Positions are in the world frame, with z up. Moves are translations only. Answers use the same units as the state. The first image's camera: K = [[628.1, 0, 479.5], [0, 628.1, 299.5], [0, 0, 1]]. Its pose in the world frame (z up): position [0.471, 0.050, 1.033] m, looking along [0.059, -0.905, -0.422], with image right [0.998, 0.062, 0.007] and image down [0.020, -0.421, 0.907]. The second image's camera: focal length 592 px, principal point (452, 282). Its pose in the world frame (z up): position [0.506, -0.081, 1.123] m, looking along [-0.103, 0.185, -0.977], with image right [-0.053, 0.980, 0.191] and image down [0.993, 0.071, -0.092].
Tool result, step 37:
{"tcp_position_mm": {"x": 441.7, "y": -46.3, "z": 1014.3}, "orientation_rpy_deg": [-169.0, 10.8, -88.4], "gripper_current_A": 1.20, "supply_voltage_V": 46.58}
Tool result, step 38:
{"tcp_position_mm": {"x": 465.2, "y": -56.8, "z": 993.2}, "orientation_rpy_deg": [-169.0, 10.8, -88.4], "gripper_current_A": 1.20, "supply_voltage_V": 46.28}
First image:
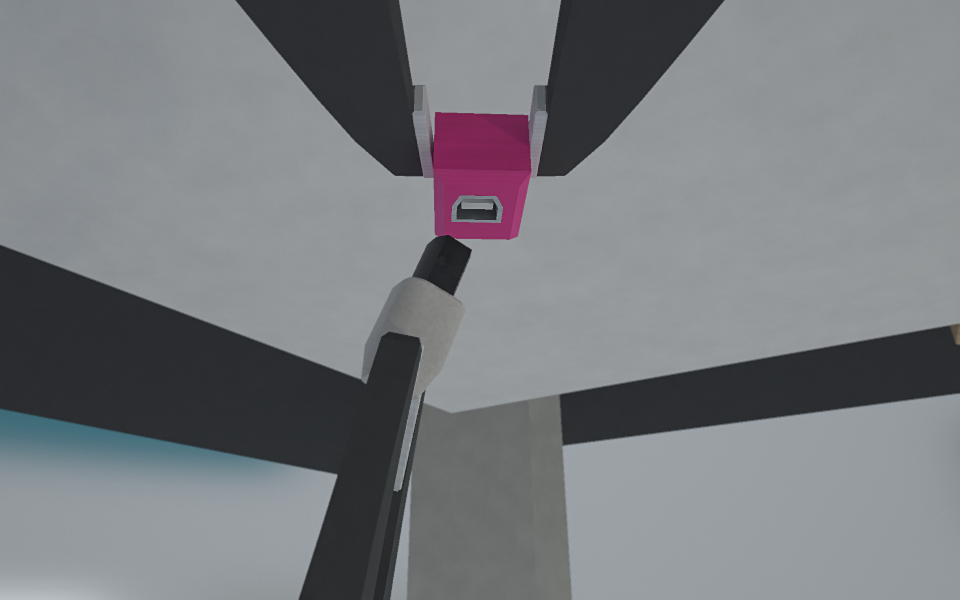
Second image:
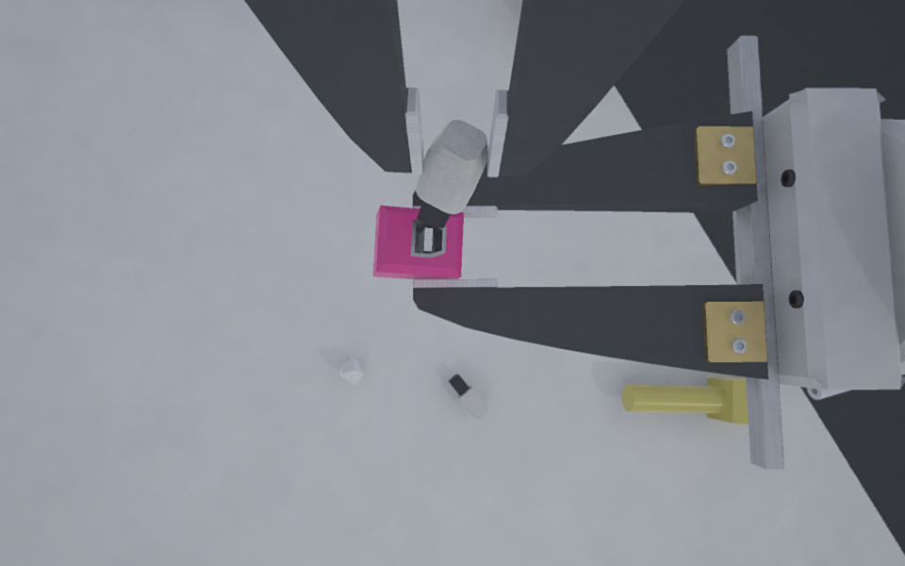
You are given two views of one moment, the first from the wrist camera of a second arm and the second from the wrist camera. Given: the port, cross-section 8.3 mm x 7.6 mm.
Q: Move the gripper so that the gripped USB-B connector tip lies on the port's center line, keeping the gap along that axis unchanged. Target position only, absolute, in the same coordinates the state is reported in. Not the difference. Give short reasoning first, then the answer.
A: Now at {"x": 465.2, "y": -56.8, "z": 993.2}
Move by {"x": 5.0, "y": 0.0, "z": 0.0}
x: 465.2 + 5.0 = 470.2
y: -56.8 + 0.0 = -56.8
z: 993.2 + 0.0 = 993.2
So: {"x": 470.2, "y": -56.8, "z": 993.2}
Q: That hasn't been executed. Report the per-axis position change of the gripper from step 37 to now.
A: {"x": 23.5, "y": -10.5, "z": -21.1}
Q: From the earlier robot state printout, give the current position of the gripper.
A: {"x": 465.2, "y": -56.8, "z": 993.2}
